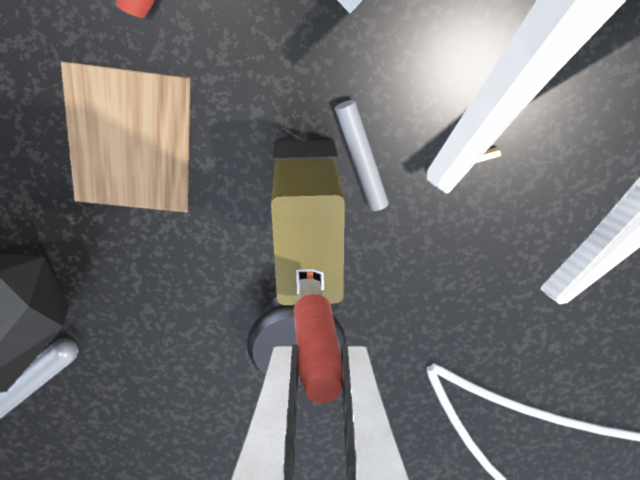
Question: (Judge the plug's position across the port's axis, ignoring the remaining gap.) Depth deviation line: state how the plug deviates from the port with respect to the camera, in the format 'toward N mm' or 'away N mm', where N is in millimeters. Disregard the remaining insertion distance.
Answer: away 1.4 mm
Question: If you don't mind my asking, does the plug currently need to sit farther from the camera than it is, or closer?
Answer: closer
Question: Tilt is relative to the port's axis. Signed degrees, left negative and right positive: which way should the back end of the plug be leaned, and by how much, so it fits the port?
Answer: -2.8°
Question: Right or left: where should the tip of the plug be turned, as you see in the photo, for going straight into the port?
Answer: right
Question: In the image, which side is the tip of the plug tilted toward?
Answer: Left
